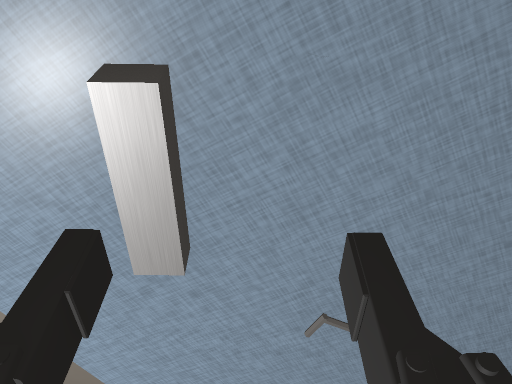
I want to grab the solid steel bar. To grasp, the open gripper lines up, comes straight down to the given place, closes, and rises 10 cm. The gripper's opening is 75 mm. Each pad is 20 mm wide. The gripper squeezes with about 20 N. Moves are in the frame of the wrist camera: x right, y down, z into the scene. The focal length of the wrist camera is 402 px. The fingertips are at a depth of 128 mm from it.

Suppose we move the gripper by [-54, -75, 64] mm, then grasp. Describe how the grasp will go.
It swings in the fingers, since they grip too far from its center of mass.

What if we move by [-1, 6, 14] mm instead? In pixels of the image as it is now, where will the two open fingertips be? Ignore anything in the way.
[117, 264] and [329, 266]

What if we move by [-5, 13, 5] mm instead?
[98, 289] and [325, 291]

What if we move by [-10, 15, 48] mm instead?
[125, 269] and [296, 271]

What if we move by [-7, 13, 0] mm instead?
[84, 293] and [319, 296]

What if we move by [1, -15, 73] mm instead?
[162, 200] and [312, 201]

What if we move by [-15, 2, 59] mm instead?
[121, 237] and [282, 239]

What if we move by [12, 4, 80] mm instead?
[187, 237] and [332, 238]
